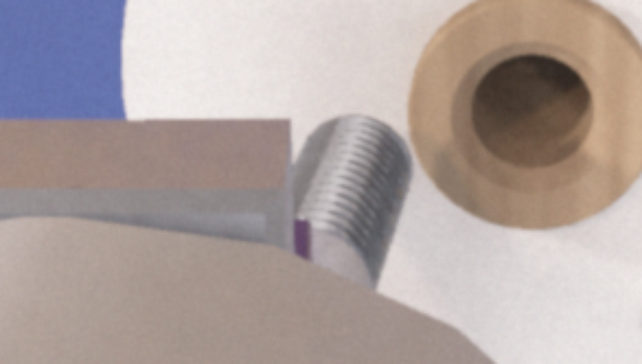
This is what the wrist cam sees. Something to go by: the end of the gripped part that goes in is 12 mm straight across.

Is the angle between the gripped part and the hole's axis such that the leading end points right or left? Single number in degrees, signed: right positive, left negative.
2
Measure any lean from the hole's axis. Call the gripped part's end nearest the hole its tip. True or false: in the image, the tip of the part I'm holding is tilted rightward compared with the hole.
True
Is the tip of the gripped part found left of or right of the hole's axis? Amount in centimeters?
Left, 1.69 cm
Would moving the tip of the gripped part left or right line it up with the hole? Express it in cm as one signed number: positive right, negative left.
1.69
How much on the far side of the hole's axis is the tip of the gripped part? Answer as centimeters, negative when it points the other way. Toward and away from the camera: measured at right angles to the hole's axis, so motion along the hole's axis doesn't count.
0.54
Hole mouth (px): [531, 118]
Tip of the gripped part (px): [357, 165]
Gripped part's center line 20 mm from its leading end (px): [321, 249]
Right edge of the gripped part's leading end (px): [411, 177]
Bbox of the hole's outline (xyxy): [470, 60, 593, 175]
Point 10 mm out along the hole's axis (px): [529, 155]
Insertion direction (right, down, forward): [0.13, -0.41, 0.90]
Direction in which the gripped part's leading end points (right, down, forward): [0.16, -0.39, 0.91]
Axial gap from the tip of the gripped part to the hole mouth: 0.86 cm
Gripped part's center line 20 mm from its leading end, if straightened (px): [328, 252]
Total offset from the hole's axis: 1.77 cm
